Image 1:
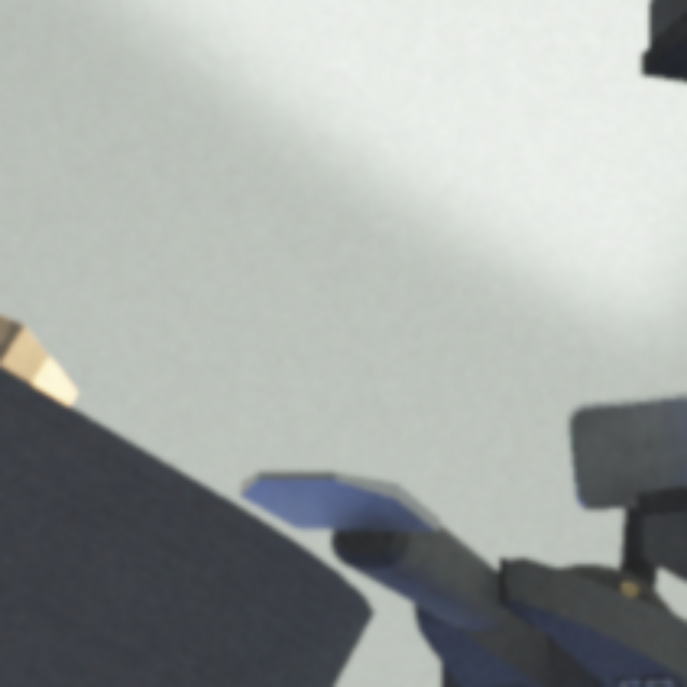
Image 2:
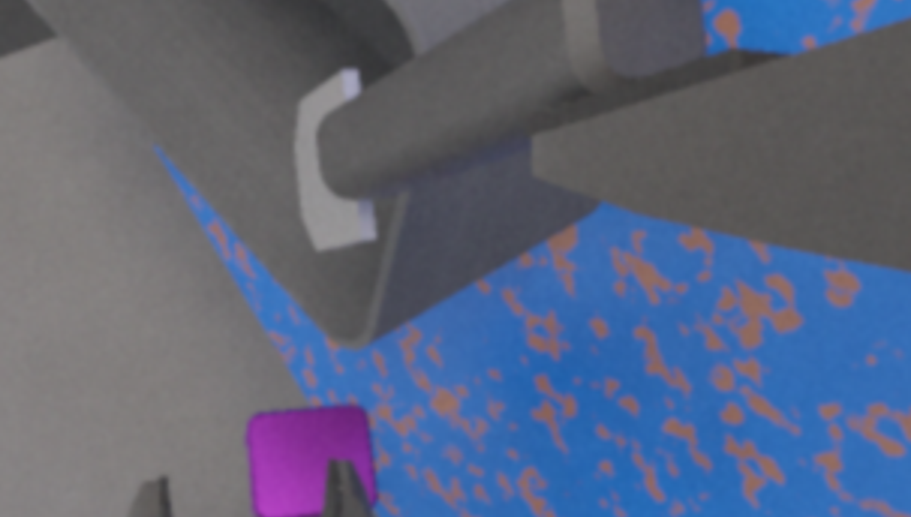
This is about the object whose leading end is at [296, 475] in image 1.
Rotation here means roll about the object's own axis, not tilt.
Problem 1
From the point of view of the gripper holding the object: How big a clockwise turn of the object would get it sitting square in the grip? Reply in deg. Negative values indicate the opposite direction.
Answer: 7

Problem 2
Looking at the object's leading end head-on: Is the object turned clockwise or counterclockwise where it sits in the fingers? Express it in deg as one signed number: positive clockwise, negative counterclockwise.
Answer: 7
